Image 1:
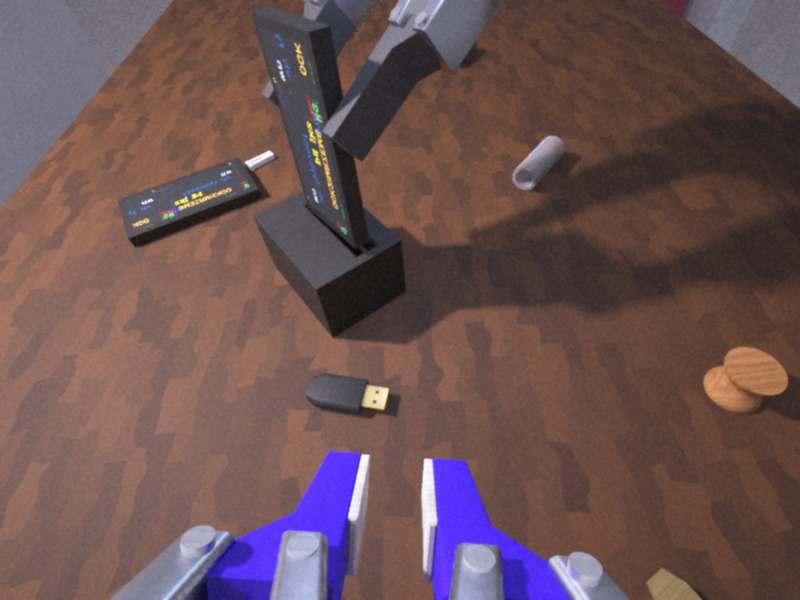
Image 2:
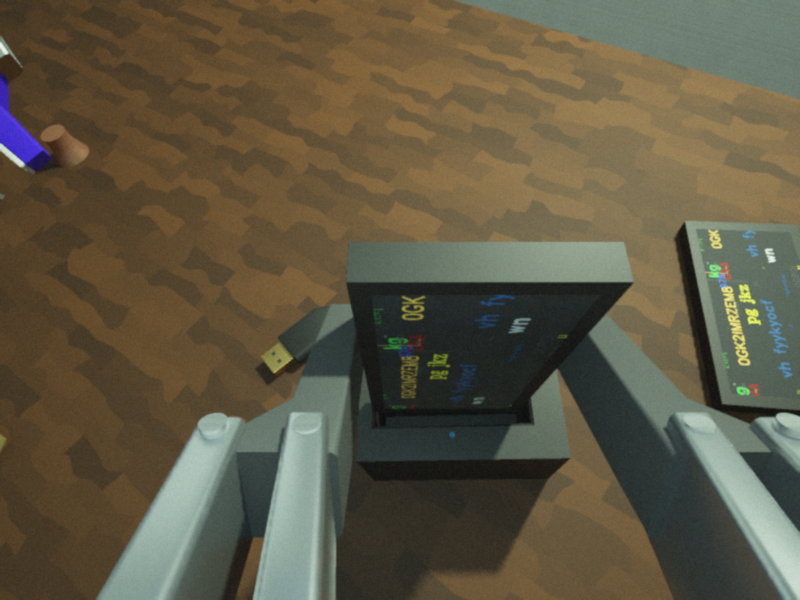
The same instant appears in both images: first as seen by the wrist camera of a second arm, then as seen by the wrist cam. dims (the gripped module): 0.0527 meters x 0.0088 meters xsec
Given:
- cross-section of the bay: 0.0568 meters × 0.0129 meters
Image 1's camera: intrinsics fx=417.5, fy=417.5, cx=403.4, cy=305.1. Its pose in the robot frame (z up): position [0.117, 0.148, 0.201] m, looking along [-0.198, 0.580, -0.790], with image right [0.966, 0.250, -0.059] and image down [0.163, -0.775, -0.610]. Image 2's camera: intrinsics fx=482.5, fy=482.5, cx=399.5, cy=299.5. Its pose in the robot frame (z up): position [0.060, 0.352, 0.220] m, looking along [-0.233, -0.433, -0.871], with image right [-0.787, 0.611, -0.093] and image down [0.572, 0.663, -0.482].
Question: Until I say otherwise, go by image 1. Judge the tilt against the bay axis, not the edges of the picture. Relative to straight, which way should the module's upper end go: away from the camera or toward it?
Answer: Its upper end should go toward the camera.
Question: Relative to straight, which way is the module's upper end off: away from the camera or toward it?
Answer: Its upper end is off away from the camera.
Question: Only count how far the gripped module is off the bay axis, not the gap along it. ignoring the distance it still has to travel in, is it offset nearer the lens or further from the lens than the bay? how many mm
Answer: nearer the lens, 3 mm
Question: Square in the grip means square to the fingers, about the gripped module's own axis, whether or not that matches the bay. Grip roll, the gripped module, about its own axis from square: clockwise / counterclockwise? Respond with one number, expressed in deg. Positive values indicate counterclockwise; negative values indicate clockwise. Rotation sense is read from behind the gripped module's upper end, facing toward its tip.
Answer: 0
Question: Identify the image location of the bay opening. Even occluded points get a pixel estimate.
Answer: (338, 223)
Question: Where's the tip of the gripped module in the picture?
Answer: (336, 223)
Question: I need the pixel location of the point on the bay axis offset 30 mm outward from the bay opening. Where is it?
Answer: (328, 178)
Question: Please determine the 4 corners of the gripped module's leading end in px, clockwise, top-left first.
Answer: (308, 207), (320, 201), (369, 241), (355, 248)
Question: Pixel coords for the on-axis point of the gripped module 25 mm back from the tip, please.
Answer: (327, 183)
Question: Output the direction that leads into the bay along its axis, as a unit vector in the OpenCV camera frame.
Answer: [0.06, 0.61, 0.79]
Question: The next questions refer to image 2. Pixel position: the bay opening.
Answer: (450, 406)
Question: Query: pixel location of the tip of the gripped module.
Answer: (444, 399)
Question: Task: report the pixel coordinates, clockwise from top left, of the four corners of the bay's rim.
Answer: (375, 392), (526, 387), (531, 422), (374, 426)
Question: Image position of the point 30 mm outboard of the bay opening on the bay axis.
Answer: (450, 379)
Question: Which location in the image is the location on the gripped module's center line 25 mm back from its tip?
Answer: (451, 379)
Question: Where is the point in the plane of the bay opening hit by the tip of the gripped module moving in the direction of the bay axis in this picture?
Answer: (444, 402)
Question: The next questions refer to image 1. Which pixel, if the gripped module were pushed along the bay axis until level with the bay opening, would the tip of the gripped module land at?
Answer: (337, 226)
